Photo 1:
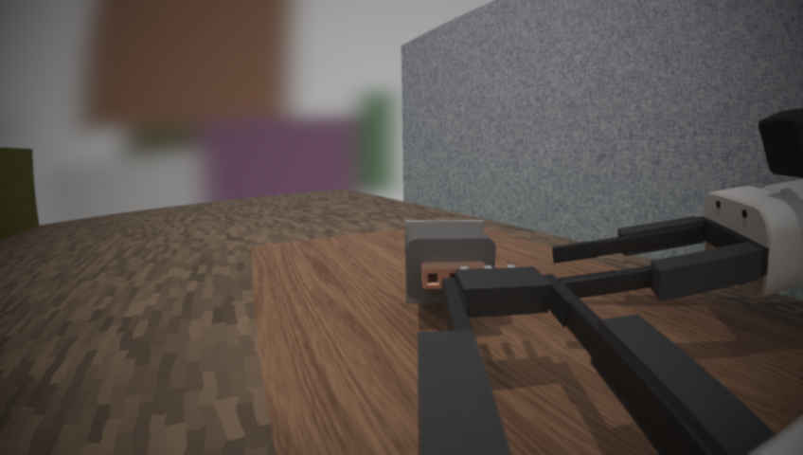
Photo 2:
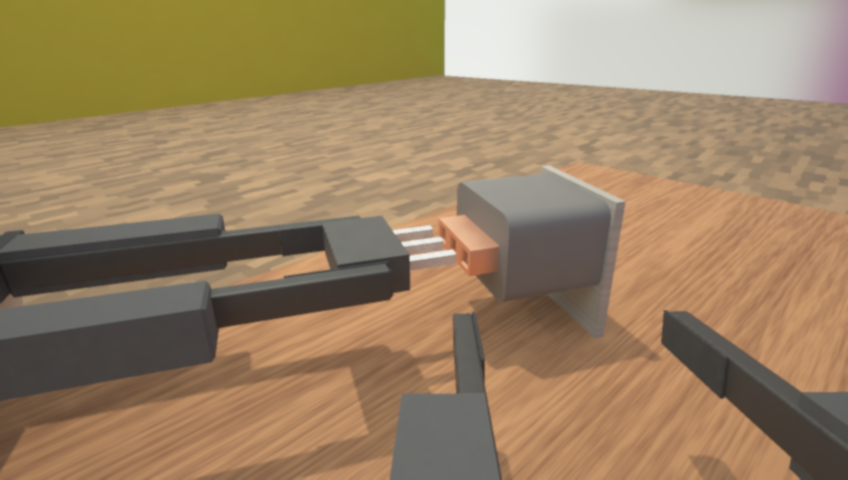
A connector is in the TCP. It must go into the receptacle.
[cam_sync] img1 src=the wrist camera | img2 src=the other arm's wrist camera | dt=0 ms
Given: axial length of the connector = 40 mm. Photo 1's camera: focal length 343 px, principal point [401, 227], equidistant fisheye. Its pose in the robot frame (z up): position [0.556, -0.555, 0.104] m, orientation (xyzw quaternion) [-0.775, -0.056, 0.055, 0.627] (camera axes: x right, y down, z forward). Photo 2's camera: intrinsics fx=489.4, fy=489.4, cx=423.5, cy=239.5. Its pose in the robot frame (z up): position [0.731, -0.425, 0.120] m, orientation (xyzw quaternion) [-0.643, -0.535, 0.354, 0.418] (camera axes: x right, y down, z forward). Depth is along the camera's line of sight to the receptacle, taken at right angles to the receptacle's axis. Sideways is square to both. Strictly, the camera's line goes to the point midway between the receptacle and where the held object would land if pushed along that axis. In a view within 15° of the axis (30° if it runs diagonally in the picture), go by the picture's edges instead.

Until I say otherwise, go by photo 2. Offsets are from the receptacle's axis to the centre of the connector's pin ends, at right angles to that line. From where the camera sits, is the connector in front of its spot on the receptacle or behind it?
in front
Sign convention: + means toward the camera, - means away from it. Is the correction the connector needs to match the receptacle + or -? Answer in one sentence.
The correction is -.
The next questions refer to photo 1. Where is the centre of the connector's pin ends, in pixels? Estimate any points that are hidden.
[486, 269]
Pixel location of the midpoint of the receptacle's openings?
[455, 278]
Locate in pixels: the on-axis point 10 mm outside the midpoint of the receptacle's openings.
[457, 285]
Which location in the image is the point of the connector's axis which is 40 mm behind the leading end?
[507, 301]
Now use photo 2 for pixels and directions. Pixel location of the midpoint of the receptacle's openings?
[452, 245]
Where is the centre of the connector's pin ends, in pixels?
[441, 243]
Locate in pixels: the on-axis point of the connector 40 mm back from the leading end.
[331, 259]
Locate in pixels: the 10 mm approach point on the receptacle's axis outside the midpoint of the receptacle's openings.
[429, 248]
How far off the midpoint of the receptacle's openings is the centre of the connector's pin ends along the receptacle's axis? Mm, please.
10 mm
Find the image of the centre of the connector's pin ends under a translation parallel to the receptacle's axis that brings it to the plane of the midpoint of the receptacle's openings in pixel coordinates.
[467, 239]
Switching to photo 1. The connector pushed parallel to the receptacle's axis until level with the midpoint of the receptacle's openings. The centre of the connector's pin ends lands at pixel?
[482, 263]
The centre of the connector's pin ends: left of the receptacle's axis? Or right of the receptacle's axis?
Right
